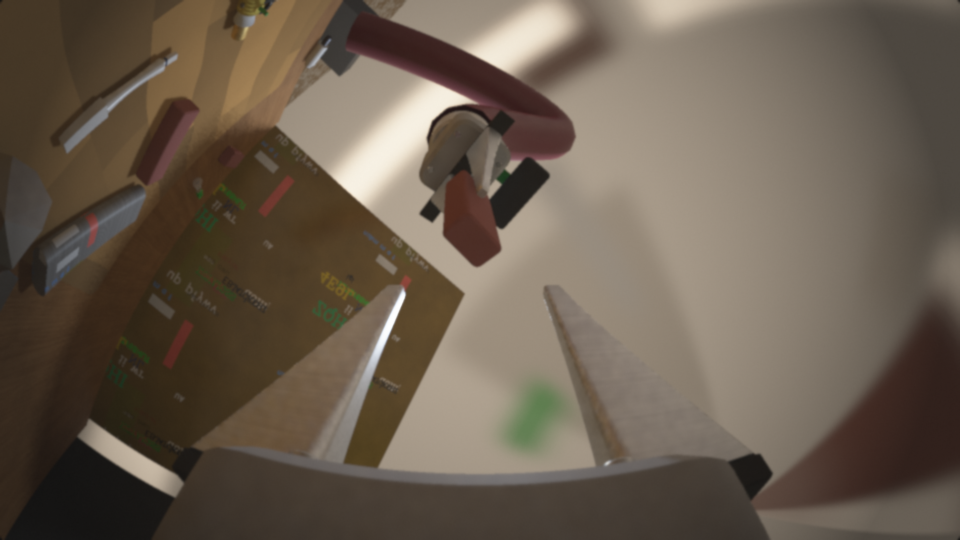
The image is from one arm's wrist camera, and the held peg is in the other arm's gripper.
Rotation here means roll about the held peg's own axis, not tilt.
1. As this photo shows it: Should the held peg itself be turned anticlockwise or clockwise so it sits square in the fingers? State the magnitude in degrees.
Anticlockwise, 13°
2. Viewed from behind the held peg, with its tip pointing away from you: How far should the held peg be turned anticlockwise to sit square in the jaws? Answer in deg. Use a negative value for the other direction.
-13
